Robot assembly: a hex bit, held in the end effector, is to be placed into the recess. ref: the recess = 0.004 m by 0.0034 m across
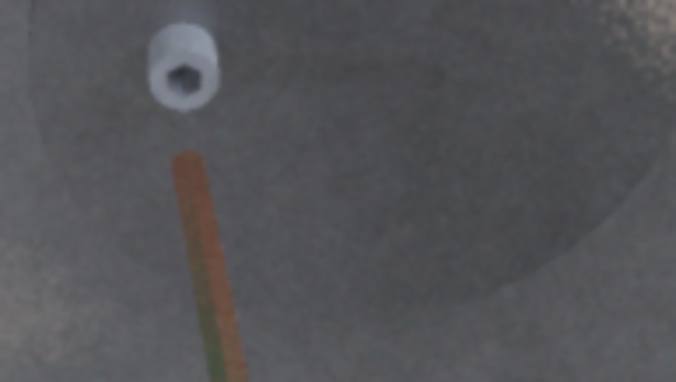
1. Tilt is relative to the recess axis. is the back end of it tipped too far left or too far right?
right
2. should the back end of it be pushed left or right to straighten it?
left
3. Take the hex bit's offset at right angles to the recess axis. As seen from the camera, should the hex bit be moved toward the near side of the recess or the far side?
near
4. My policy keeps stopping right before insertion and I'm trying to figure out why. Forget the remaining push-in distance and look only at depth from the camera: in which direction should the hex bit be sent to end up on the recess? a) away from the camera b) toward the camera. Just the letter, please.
b
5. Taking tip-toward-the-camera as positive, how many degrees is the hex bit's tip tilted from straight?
2 degrees
